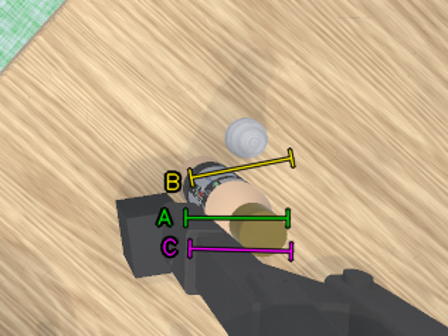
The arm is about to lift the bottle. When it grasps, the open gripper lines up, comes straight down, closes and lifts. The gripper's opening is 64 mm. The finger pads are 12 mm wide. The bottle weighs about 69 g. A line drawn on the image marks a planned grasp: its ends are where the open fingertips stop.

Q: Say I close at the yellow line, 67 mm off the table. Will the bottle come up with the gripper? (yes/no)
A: no
